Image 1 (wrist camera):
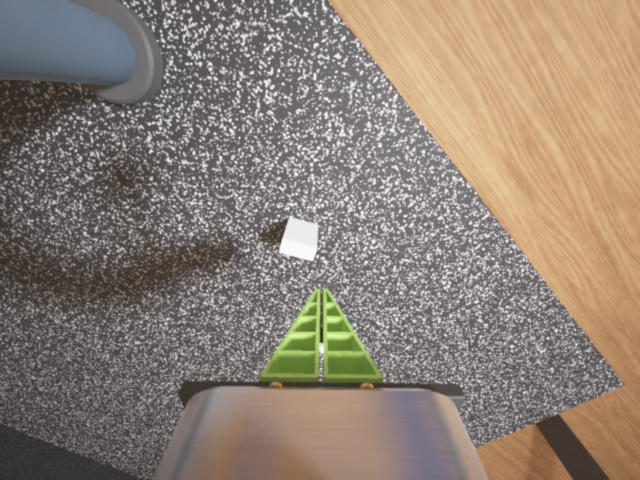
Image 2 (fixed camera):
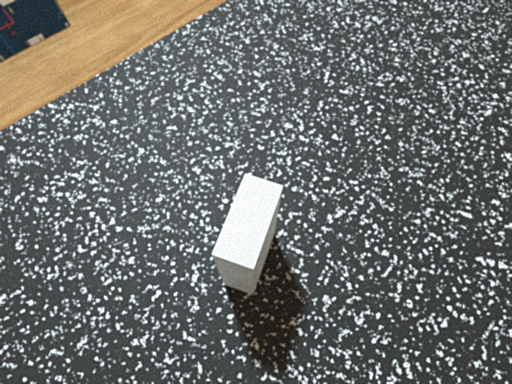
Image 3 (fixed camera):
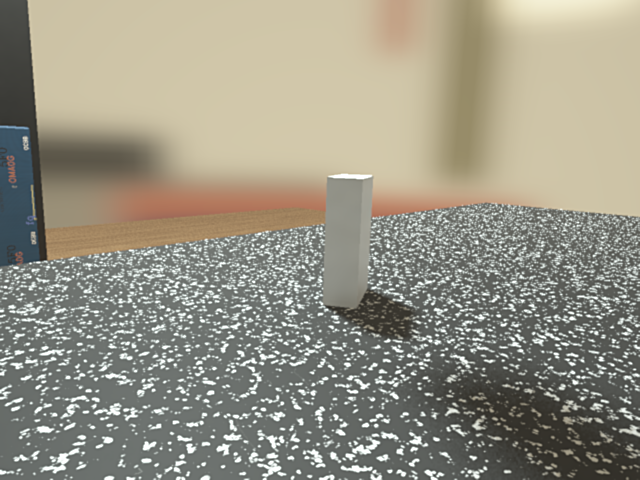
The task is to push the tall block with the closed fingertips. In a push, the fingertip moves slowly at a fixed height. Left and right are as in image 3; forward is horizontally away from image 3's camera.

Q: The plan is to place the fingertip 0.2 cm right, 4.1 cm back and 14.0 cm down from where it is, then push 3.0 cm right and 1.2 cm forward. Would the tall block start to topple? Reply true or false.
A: true
